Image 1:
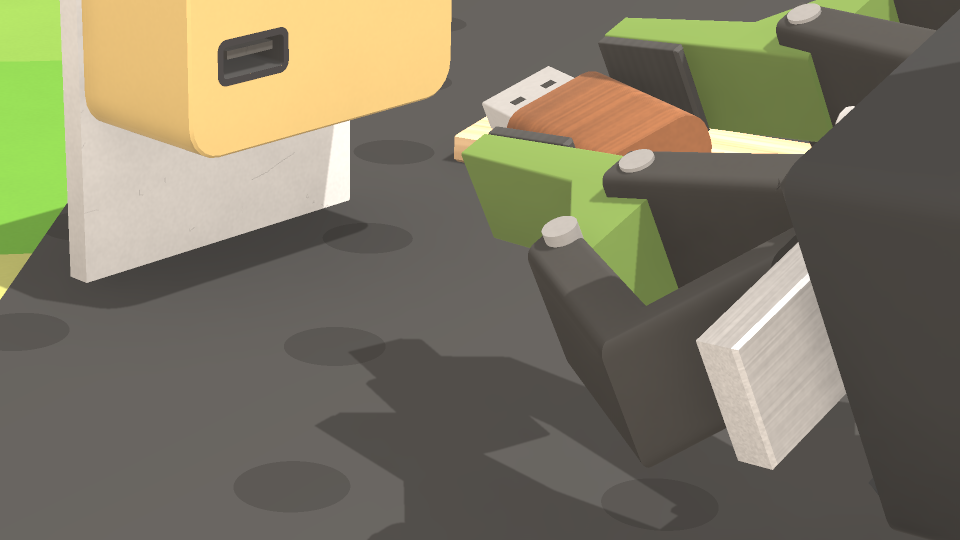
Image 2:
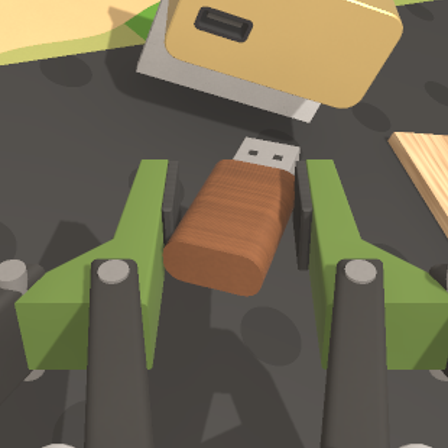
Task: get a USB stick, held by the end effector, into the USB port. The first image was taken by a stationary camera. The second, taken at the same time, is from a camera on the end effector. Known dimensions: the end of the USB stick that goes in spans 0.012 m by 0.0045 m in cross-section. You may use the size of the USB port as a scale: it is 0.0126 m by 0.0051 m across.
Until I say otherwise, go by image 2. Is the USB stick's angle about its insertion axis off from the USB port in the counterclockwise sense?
Yes.
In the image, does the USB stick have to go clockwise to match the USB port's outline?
Yes.
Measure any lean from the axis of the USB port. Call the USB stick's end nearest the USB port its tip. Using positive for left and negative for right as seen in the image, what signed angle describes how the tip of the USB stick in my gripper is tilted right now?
-18°
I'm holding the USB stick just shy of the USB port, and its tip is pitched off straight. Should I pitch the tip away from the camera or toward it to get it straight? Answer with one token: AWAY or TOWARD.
TOWARD
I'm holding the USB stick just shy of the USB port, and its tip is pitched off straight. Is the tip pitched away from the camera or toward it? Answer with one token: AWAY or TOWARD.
AWAY
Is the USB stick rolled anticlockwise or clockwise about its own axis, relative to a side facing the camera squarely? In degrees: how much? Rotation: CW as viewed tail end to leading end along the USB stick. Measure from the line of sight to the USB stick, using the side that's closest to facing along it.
20° anticlockwise
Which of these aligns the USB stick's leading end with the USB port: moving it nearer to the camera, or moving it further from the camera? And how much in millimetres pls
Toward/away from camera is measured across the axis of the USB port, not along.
2.9 mm nearer
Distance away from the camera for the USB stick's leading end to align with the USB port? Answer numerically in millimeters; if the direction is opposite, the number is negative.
-2.9
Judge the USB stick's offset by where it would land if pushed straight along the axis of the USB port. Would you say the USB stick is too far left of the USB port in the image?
No
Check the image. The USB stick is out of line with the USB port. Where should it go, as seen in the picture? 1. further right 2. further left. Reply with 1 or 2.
2
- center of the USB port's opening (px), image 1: [253, 56]
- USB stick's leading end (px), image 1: [519, 96]
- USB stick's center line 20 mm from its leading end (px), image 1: [586, 129]
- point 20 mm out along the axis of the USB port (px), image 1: [343, 82]
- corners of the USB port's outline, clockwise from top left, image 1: [223, 47], [283, 33], [283, 64], [223, 79]
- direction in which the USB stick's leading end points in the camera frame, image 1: [-0.45, -0.29, 0.84]
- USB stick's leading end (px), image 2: [272, 150]
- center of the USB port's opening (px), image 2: [223, 24]
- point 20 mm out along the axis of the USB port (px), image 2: [224, 69]
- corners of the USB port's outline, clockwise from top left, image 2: [204, 9], [249, 24], [242, 39], [197, 25]
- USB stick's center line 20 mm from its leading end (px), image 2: [244, 204]
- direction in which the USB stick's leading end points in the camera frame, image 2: [0.30, -0.46, 0.83]
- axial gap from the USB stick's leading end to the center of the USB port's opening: 46.3 mm
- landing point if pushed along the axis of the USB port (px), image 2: [261, 32]
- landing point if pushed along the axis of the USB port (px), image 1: [301, 36]
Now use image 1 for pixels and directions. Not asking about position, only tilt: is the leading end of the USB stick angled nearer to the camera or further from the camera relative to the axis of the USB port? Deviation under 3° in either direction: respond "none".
further
